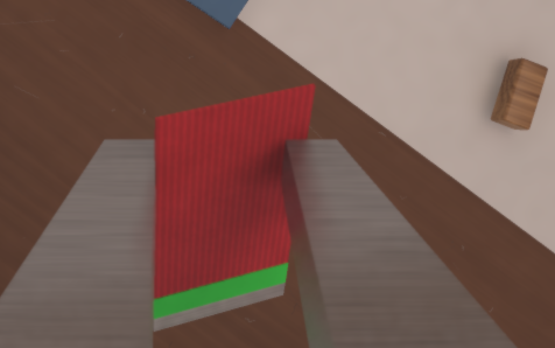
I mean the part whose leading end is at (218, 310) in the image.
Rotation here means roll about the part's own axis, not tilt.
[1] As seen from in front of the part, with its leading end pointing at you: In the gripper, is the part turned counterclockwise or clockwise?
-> Clockwise

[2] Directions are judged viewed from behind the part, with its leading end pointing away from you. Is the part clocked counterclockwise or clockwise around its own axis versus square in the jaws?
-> Counterclockwise

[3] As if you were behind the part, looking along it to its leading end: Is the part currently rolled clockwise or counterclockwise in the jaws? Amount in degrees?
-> 18.6° counterclockwise
